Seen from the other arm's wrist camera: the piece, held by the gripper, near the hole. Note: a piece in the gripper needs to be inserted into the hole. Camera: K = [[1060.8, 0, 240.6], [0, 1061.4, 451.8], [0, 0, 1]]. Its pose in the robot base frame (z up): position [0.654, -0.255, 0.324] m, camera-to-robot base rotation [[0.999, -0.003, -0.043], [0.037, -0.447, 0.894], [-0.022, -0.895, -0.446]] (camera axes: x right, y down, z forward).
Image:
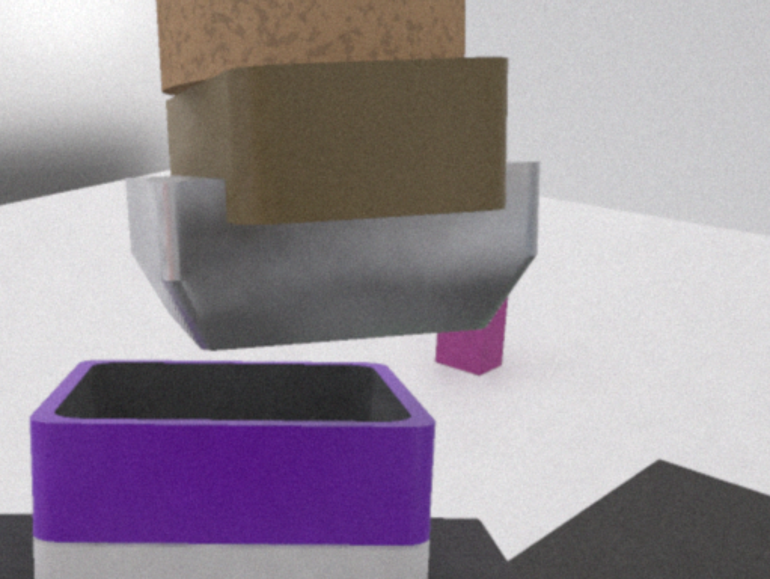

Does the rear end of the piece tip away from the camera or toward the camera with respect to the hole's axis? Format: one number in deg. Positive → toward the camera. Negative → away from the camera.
+2
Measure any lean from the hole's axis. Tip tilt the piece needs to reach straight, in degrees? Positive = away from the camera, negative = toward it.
-2°
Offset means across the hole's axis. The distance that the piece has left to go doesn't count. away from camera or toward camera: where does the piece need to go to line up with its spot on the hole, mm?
away from camera, 12.5 mm
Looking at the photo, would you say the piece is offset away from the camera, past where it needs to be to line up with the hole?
No
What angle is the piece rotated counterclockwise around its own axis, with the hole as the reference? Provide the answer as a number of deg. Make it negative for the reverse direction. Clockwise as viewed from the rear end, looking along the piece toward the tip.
+10
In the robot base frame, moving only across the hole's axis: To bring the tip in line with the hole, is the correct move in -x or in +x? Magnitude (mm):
-x, 7.7 mm
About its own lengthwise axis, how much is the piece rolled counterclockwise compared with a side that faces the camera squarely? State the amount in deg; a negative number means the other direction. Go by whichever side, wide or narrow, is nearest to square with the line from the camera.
+14
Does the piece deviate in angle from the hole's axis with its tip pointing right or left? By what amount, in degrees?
Right, 3 degrees
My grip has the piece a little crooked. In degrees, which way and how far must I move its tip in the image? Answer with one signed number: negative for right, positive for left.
3°
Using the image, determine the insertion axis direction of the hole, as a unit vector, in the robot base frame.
[-0.02, -0.22, -0.97]
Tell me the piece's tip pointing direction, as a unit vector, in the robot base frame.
[0.03, -0.19, -0.98]
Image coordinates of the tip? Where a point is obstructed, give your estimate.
(313, 319)
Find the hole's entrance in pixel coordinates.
(233, 387)
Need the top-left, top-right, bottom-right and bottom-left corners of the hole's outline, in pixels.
(95, 361), (371, 364), (417, 422), (48, 418)
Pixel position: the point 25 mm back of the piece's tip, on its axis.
(304, 17)
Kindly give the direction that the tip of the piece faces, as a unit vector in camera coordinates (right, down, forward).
[0.05, 0.96, 0.27]
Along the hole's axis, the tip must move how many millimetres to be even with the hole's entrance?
8.5 mm
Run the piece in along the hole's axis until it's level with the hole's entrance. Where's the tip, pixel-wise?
(311, 413)
